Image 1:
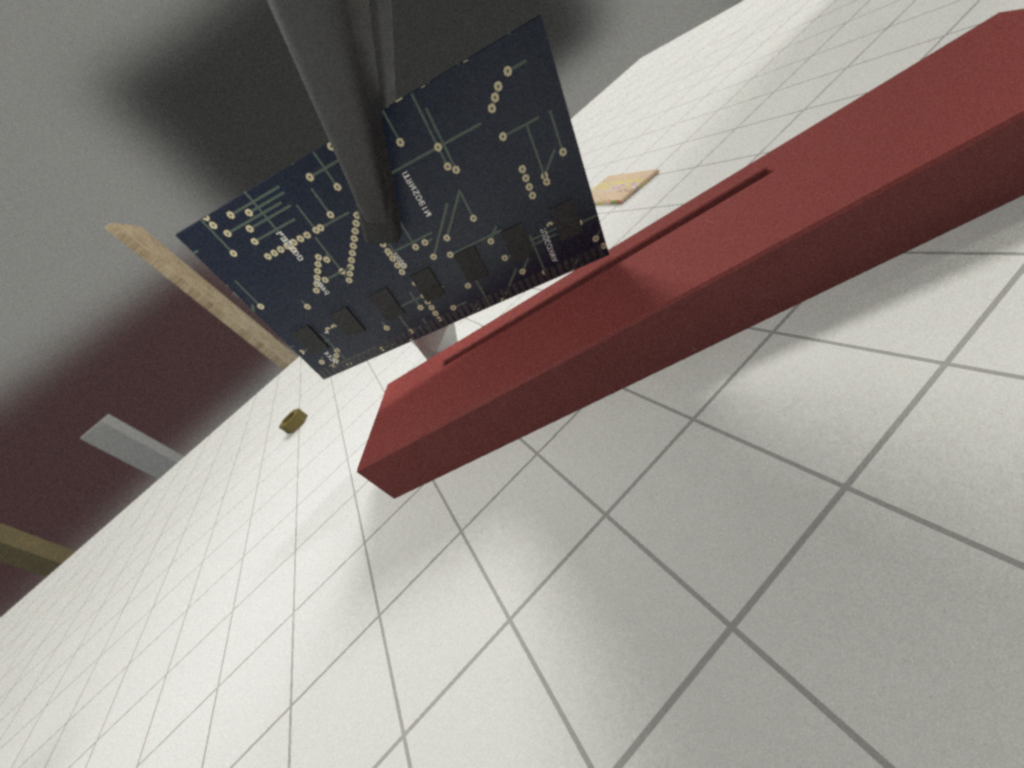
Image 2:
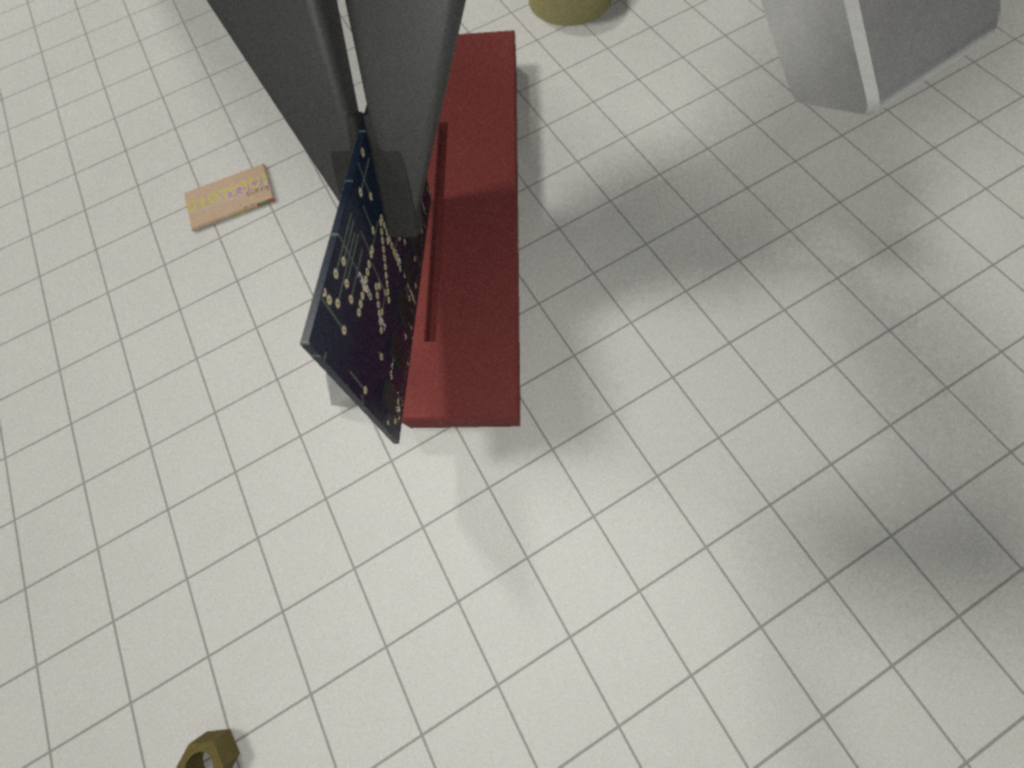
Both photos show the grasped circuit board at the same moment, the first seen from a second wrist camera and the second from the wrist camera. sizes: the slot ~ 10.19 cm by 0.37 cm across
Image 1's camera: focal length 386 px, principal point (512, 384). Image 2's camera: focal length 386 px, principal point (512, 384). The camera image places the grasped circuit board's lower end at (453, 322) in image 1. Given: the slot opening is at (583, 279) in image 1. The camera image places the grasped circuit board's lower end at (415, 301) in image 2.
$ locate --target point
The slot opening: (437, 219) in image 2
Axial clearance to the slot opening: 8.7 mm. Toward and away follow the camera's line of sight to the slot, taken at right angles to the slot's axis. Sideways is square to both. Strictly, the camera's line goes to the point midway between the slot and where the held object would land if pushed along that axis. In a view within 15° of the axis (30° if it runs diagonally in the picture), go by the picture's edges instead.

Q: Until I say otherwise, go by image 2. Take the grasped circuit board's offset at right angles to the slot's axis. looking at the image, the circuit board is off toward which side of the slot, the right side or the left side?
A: the left side
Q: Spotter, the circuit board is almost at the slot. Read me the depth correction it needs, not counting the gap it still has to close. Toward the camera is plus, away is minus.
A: -35.5 mm
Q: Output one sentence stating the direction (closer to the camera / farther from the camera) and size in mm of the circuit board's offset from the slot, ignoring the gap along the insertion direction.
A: The circuit board is 35.5 mm closer to the camera.
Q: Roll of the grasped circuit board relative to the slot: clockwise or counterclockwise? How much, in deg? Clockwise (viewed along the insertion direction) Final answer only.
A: 0°
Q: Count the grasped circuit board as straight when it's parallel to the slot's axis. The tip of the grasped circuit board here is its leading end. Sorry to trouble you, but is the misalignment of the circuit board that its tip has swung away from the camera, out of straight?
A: No
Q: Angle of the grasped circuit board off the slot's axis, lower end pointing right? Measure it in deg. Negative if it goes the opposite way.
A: -7
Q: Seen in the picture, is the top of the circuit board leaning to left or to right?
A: right
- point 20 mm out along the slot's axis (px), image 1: (549, 217)
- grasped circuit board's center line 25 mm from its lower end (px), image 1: (408, 250)
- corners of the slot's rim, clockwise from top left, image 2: (439, 122), (447, 122), (435, 338), (424, 339)
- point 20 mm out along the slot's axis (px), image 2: (423, 178)
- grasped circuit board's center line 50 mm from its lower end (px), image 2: (364, 159)
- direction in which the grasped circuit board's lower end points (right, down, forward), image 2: [0.00, 0.43, 0.90]
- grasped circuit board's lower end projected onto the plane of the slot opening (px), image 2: (422, 313)
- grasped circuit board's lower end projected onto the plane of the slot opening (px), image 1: (470, 342)
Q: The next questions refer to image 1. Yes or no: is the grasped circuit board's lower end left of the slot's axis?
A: yes
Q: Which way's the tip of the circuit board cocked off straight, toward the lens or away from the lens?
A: Away
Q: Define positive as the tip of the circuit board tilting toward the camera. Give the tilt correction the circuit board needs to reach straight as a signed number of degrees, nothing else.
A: 5
